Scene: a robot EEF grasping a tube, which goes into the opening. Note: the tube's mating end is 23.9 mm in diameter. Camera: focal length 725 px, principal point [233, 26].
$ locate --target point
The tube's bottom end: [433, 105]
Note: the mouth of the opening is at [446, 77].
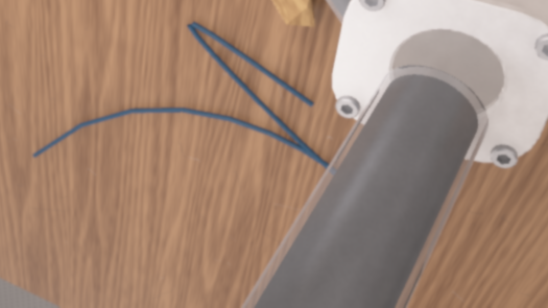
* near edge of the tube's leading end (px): [440, 71]
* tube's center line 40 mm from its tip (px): [353, 254]
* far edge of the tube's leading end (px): [426, 136]
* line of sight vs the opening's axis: 37°
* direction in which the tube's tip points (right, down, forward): [0.52, -0.60, 0.60]
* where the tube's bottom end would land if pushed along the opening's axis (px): [441, 73]
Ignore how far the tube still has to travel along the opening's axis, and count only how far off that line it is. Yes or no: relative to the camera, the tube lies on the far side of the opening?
No
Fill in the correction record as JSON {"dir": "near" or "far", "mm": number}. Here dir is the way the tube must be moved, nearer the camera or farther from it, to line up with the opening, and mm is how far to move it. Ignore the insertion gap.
{"dir": "far", "mm": 1}
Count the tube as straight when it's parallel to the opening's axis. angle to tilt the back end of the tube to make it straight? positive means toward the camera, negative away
+9°
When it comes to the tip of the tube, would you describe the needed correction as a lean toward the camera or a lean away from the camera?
Away
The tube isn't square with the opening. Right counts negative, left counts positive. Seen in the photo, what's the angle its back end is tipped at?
10°
